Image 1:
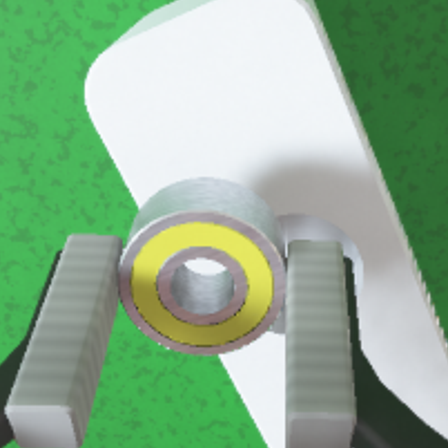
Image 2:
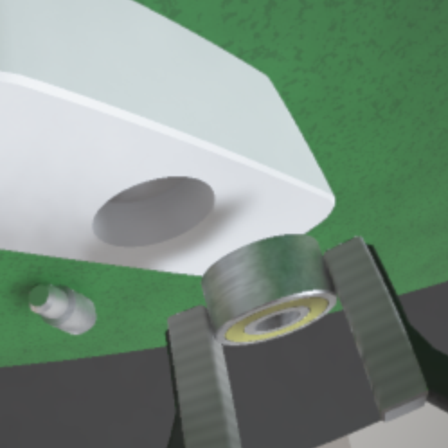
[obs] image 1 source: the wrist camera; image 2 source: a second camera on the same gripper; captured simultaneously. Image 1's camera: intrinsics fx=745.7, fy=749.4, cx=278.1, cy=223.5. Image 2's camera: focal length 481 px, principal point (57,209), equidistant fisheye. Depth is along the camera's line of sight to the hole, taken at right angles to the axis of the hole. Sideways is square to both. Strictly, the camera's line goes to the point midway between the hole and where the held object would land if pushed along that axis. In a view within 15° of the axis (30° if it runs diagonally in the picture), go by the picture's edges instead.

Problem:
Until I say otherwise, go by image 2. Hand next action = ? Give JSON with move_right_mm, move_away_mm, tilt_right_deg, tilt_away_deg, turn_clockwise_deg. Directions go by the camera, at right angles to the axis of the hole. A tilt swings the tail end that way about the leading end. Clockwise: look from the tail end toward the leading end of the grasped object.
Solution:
{"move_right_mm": -15.3, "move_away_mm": -8.5, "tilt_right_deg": 2, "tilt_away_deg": 3, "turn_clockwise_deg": 0}
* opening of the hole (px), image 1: (295,277)
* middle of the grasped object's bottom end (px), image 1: (207,249)
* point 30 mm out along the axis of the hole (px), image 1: (298,382)
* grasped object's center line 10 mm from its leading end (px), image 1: (202,284)
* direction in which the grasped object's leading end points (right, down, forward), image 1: [-0.02, -0.45, 0.90]
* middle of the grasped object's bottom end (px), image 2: (260,267)
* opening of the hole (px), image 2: (154,215)
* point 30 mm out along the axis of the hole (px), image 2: (199,375)
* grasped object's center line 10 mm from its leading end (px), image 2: (276,317)
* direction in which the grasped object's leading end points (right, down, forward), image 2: [-0.10, -0.82, 0.56]
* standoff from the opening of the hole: 13 mm
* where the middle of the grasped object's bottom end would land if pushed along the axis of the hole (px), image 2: (237,207)
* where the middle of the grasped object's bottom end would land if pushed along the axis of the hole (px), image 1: (214,214)
